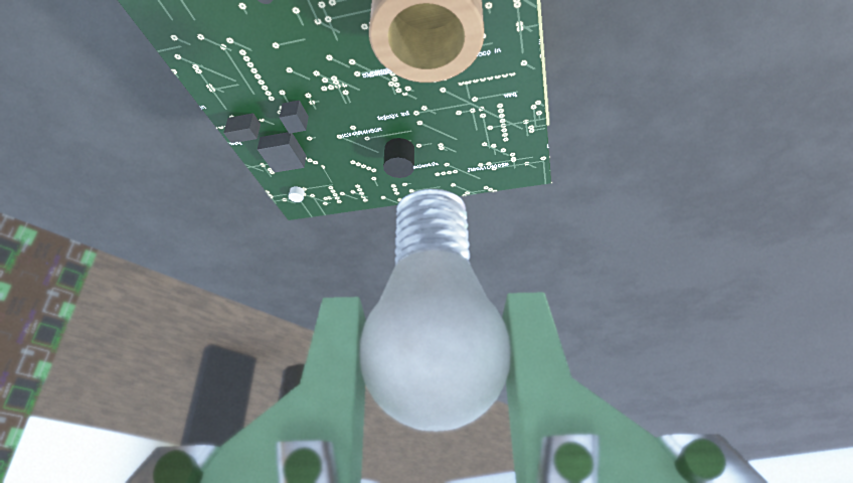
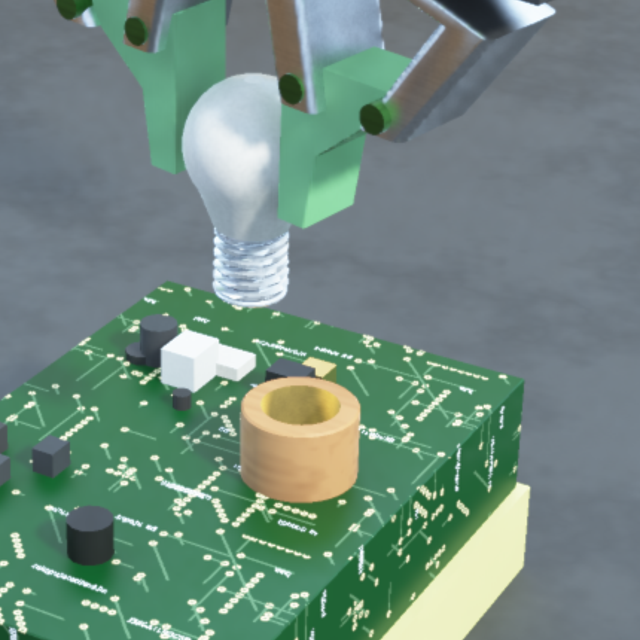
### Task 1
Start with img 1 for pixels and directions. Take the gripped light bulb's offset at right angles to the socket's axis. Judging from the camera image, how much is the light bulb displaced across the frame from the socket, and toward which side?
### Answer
1.1 mm toward the right
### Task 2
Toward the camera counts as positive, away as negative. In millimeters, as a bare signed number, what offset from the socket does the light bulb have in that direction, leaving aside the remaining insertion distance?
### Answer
-13.9
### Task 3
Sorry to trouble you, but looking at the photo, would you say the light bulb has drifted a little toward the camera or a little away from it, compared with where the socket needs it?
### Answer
away
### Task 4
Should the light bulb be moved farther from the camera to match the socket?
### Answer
No
